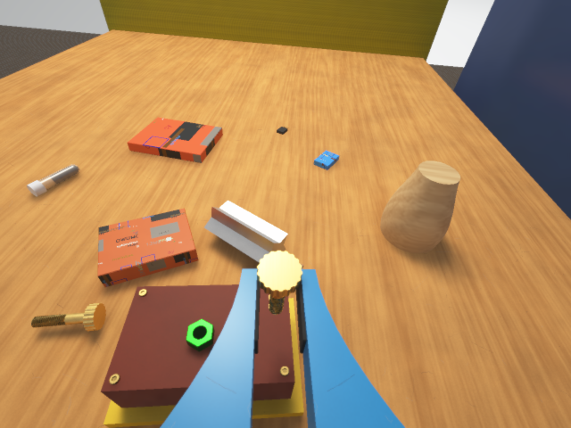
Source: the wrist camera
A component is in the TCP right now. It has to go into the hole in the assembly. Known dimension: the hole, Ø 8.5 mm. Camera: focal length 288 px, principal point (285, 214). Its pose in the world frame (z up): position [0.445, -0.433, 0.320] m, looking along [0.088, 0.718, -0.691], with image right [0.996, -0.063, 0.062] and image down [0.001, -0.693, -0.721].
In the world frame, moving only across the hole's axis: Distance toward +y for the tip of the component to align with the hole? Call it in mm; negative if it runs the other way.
-0.5
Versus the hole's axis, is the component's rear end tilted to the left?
Yes
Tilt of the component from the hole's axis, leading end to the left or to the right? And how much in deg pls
Right, 1.5°
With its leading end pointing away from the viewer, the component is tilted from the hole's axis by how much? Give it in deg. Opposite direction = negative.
+7.4
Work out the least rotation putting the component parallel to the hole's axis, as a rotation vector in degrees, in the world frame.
[-8, 0, 0]
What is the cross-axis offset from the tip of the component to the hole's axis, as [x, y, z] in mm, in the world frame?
[-43.8, -0.5, 0.0]
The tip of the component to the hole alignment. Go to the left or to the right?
Left
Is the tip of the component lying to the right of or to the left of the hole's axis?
Right
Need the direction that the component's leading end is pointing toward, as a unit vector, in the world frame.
[0.00, 0.13, -0.99]
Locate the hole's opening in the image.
(199, 332)
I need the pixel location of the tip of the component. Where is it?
(275, 307)
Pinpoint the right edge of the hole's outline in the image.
(207, 330)
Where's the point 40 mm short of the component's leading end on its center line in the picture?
(279, 273)
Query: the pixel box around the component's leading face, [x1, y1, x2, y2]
[268, 301, 282, 314]
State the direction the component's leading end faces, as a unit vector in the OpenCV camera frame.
[-0.07, 0.62, 0.78]
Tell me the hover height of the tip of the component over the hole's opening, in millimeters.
25.7 mm
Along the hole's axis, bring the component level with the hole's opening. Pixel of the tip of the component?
(274, 328)
